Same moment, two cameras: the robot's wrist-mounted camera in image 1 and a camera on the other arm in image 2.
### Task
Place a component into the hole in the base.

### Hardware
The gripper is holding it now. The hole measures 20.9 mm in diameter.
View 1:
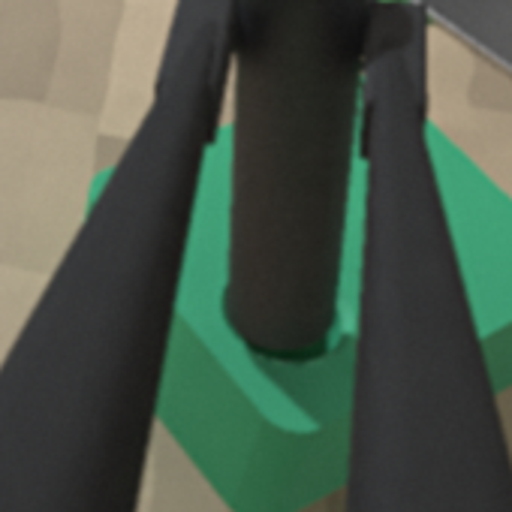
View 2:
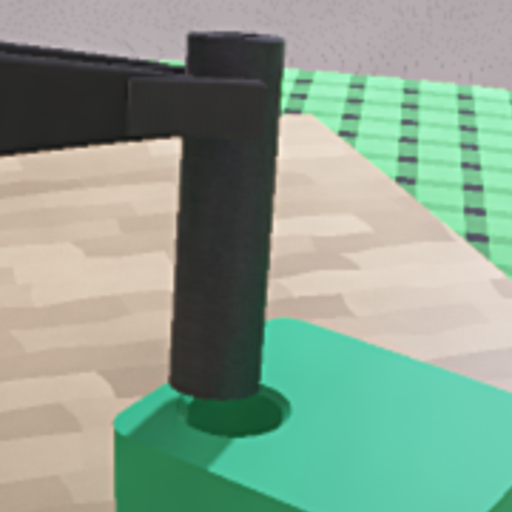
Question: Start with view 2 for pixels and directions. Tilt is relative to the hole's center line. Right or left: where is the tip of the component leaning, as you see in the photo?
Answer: left
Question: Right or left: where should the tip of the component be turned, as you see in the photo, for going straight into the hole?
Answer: right
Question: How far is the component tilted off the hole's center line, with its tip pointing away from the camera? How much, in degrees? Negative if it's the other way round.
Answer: -10
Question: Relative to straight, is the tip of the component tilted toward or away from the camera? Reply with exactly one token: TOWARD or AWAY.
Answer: TOWARD
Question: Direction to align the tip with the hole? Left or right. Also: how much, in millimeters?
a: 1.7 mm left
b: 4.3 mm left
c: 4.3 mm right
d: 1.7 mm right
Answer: c
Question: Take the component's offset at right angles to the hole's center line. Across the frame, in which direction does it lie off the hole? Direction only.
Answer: left
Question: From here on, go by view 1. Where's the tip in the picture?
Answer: [281, 309]
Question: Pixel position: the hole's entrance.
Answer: [287, 311]
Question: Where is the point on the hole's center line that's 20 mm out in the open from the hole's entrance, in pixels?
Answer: [312, 237]
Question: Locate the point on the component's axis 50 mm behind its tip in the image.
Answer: [297, 78]
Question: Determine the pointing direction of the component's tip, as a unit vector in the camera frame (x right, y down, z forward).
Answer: [-0.06, 0.85, 0.53]
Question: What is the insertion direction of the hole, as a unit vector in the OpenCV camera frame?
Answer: [-0.22, 0.78, 0.58]
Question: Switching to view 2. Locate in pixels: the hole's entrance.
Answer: [234, 407]
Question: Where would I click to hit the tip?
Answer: [214, 384]
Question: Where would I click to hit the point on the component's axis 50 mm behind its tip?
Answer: [229, 145]
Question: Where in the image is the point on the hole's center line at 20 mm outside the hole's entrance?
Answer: [237, 321]
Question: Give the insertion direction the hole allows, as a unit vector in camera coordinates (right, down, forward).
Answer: [-0.02, 0.81, 0.58]
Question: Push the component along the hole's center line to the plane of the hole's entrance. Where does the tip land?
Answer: [213, 404]
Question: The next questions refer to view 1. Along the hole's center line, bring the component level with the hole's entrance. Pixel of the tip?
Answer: [275, 325]
